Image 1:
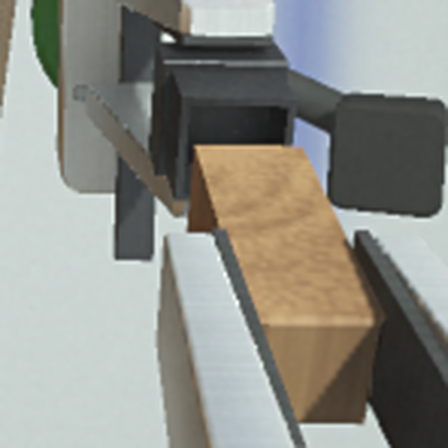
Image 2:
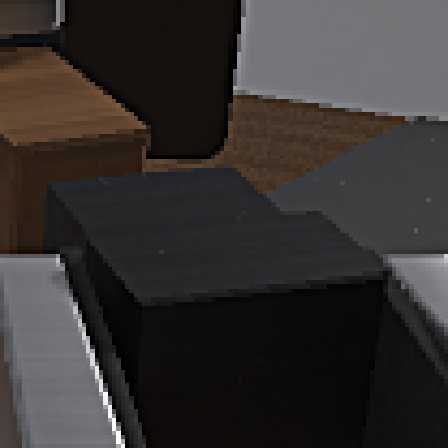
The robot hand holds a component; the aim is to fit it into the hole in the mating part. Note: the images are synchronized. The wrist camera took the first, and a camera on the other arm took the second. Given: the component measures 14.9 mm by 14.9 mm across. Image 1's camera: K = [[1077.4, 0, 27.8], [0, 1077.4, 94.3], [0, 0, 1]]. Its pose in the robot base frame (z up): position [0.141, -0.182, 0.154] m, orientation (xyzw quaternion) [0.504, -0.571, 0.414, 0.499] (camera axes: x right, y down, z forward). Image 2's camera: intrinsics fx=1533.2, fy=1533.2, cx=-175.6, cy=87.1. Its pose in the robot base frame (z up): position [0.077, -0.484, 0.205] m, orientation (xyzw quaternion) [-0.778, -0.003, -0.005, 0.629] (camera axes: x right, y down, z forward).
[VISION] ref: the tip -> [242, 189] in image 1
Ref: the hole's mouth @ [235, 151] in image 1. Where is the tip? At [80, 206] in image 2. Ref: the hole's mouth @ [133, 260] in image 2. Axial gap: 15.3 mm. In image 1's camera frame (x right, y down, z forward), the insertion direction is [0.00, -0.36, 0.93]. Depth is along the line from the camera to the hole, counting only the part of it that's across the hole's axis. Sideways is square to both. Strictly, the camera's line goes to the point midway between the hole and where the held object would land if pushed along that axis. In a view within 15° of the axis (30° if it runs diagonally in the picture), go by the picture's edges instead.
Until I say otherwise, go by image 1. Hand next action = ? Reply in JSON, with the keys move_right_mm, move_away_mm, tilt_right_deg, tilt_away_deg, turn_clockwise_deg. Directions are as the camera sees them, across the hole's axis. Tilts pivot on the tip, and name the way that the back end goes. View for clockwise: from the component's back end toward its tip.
{"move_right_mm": 1.3, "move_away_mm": 1.6, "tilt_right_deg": 2, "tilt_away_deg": -5, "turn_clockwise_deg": 0}
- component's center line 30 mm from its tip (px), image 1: [289, 321]
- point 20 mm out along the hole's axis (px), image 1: [261, 210]
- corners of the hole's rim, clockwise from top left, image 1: [189, 105], [289, 106], [278, 196], [182, 194]
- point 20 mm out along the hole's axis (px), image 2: [57, 171]
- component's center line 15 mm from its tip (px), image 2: [20, 148]
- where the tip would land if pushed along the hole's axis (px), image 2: [139, 278]
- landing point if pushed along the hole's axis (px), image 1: [223, 146]
